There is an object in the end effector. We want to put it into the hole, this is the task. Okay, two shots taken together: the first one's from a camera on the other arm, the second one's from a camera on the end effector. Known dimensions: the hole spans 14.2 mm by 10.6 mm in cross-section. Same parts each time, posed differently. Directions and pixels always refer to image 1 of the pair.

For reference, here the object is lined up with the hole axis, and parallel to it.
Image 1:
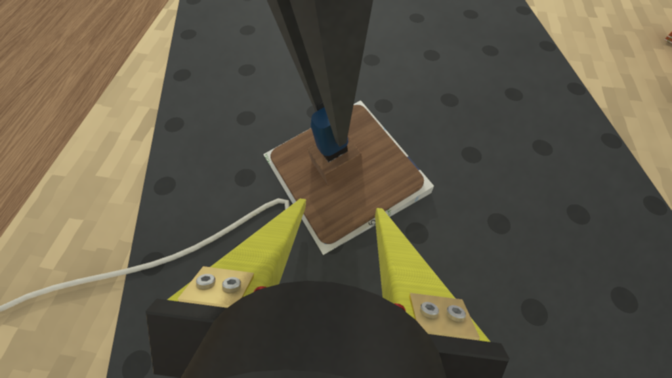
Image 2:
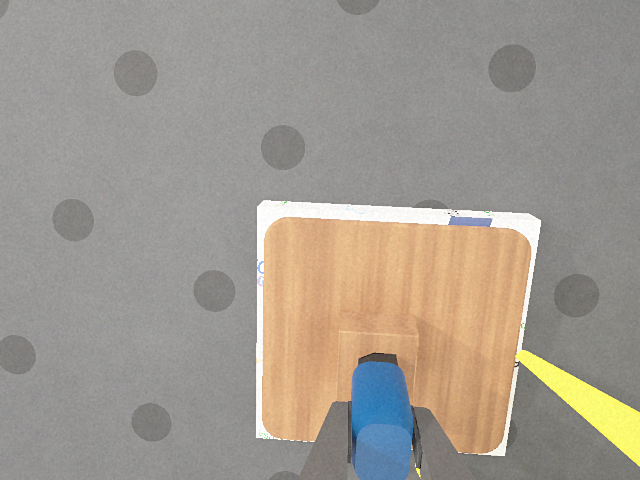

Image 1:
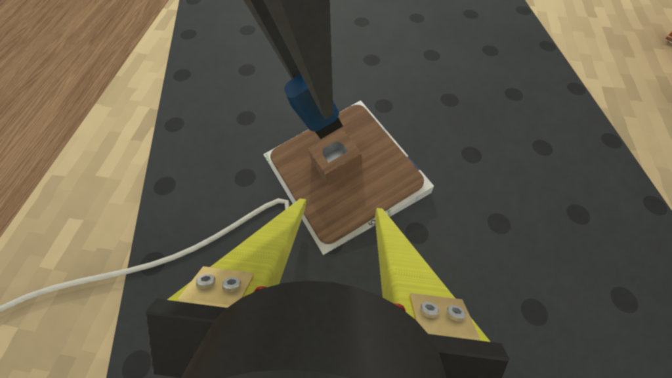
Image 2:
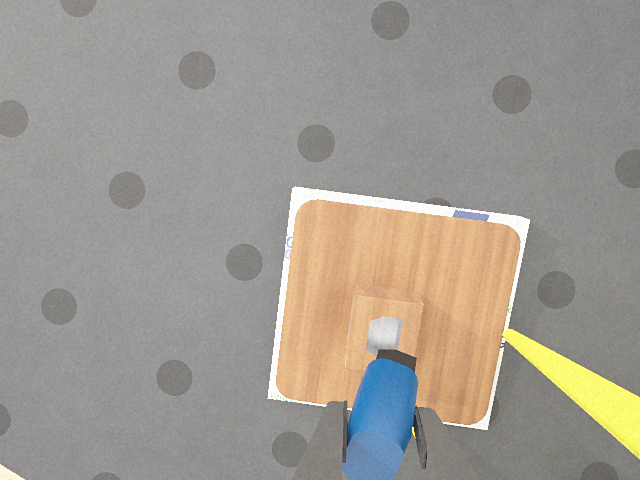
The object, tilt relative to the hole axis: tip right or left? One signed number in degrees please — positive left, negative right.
-16

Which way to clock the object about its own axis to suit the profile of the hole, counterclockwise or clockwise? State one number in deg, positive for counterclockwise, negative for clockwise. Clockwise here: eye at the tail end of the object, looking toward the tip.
+10

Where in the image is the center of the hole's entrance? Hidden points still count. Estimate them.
(333, 150)

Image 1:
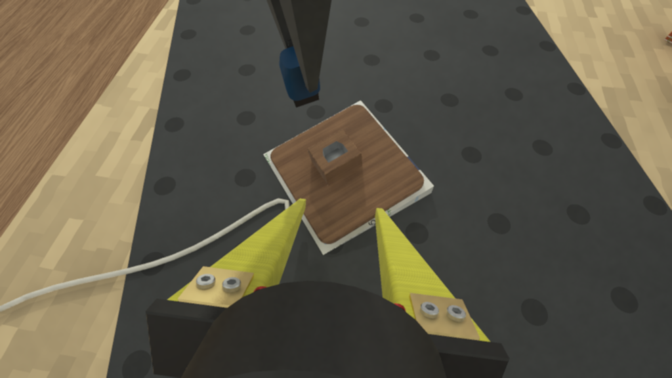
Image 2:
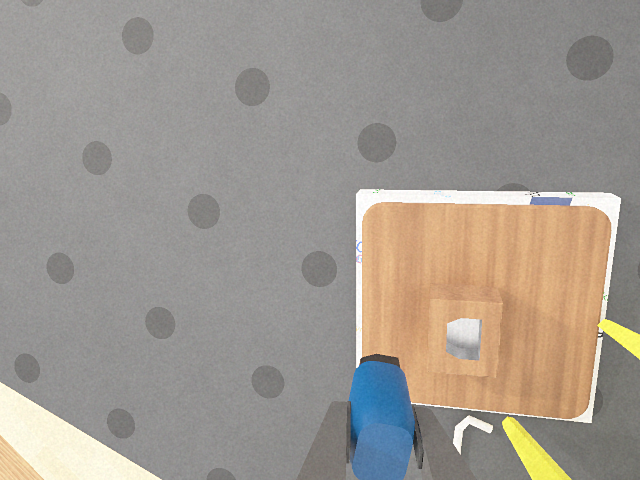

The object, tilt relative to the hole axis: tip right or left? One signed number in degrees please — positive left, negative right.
+3

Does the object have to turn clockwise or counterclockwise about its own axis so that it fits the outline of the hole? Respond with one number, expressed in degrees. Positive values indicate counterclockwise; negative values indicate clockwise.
+11

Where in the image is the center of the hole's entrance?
(333, 150)

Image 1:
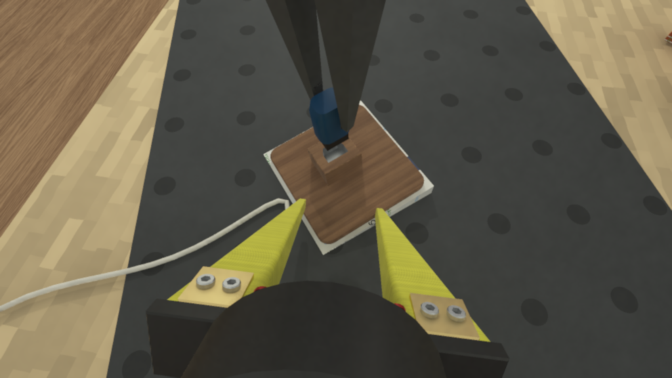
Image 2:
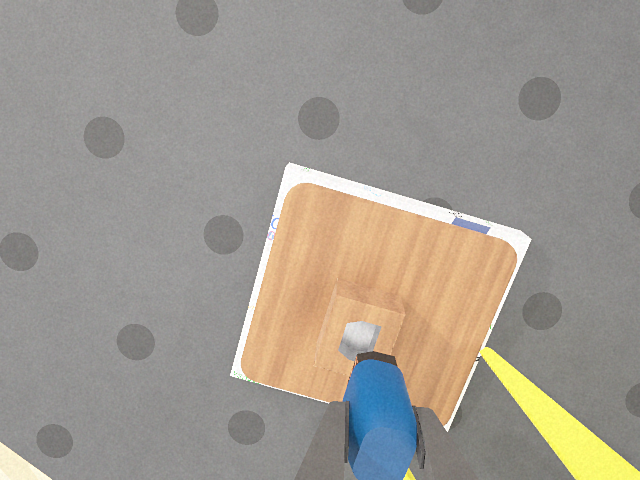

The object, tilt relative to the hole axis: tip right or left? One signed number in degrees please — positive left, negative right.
+1

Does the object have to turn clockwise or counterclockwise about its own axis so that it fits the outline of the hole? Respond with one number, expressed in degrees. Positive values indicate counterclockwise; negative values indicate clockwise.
0

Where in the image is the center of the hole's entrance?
(333, 150)
